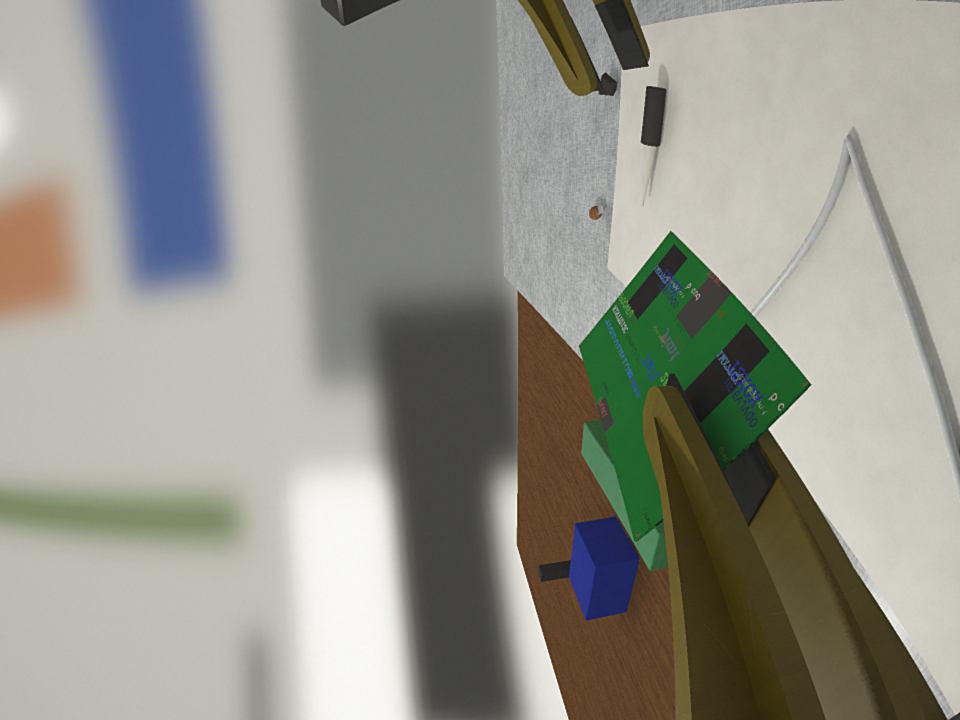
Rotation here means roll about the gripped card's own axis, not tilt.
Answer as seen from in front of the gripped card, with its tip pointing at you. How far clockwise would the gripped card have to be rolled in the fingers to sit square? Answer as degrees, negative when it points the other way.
31

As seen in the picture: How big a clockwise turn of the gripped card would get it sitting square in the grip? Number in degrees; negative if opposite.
-31

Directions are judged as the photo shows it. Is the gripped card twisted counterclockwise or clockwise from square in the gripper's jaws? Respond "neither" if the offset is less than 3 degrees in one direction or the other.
clockwise
